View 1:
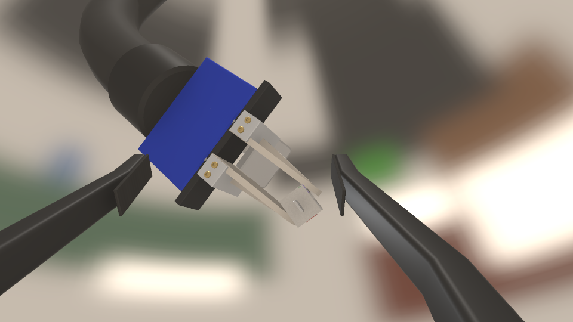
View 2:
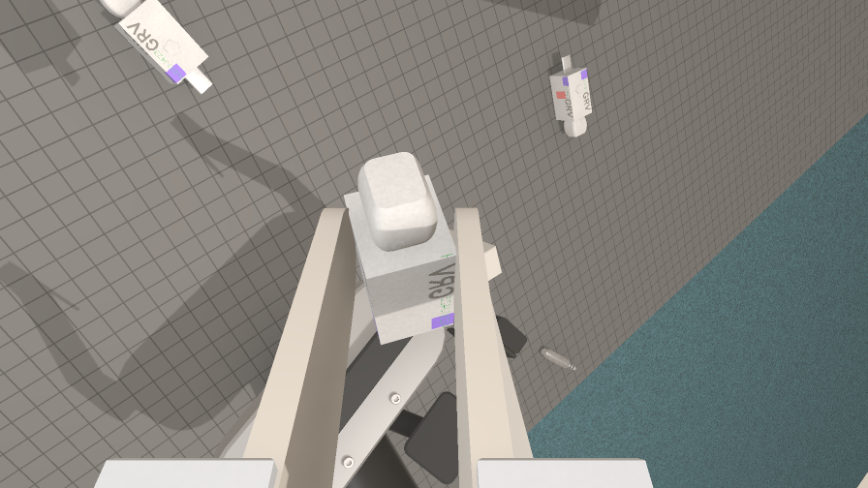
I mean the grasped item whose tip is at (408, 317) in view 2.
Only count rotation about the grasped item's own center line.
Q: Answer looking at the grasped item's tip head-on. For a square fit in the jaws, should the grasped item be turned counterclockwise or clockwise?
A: Counterclockwise

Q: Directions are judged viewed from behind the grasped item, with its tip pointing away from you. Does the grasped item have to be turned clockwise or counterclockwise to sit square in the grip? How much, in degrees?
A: Clockwise, 16.8°
